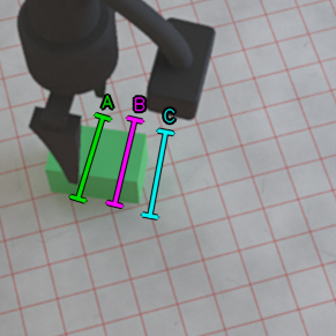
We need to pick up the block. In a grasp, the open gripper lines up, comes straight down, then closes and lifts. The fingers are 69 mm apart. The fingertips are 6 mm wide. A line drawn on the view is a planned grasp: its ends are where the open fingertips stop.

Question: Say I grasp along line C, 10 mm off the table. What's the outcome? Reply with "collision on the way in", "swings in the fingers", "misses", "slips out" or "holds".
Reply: misses
